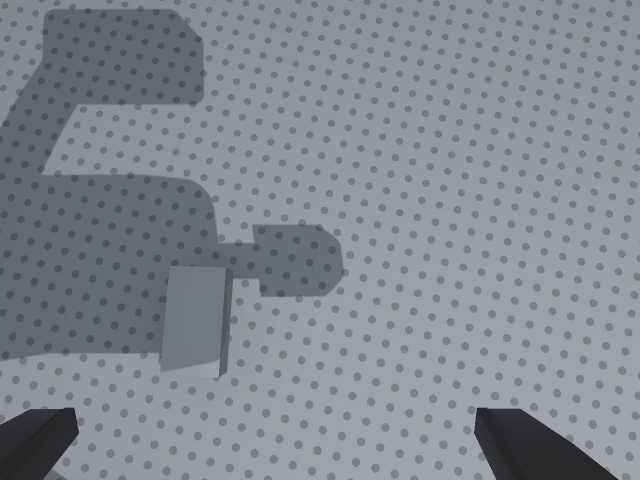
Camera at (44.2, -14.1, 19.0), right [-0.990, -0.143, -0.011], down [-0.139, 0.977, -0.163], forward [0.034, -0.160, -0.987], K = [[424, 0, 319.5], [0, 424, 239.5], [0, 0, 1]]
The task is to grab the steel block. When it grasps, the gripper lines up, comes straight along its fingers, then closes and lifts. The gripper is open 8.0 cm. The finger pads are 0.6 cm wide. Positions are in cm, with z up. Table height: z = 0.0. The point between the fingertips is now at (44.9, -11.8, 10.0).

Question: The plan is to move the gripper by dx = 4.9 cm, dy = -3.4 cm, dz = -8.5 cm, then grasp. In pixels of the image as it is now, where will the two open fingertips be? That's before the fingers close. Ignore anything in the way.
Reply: (99, 265) and (291, 264)

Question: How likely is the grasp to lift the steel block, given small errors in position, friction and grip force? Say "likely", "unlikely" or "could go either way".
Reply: could go either way

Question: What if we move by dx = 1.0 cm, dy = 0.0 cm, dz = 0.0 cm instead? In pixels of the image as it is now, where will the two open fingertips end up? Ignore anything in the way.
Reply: (29, 411) and (423, 411)

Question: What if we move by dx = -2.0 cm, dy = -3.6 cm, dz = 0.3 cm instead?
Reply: (201, 254) and (590, 252)

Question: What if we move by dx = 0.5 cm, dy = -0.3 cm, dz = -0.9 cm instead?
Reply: (84, 392) and (441, 392)

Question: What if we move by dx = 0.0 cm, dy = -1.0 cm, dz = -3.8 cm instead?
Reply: (160, 351) and (432, 350)

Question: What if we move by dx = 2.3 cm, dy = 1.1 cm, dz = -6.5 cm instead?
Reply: (113, 395) and (341, 395)
